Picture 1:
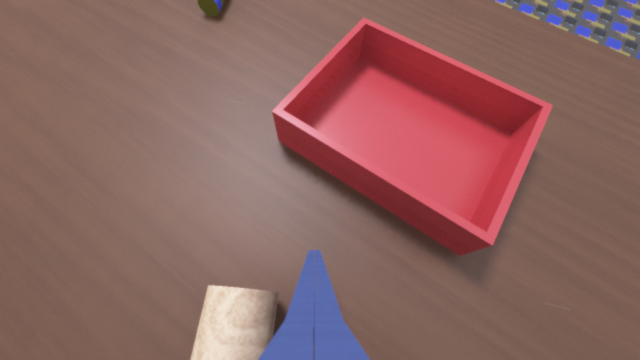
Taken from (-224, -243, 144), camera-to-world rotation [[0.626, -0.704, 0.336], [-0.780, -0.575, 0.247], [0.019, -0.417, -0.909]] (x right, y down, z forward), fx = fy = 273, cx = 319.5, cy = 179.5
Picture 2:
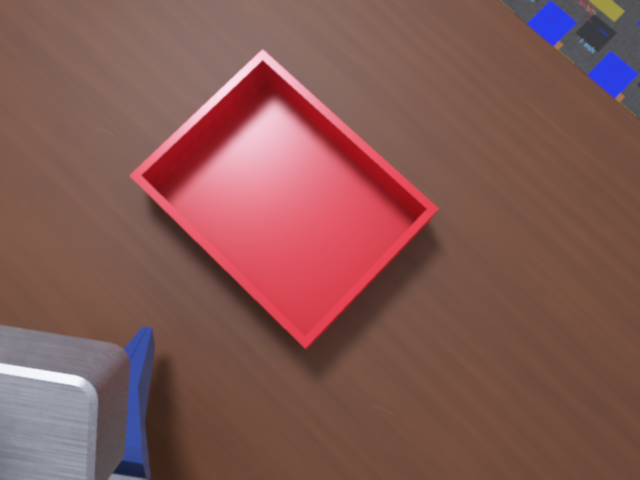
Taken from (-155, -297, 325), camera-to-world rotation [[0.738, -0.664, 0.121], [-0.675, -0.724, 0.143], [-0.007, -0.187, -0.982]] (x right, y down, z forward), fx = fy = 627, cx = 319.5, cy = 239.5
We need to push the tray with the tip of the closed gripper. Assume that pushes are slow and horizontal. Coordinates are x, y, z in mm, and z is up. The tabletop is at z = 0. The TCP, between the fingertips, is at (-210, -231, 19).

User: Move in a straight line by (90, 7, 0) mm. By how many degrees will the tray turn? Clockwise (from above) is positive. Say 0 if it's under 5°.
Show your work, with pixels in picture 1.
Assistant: The push goes from (314, 260) to (406, 124).
In picture 1, it goes mostly up.
The center of mass is at (404, 129). Projected to the push's height, it's at (409, 119).
The push's line passes through the center of mass.
Pushing up, through the center of mass, slides it with almost no turn.
Answer: 0
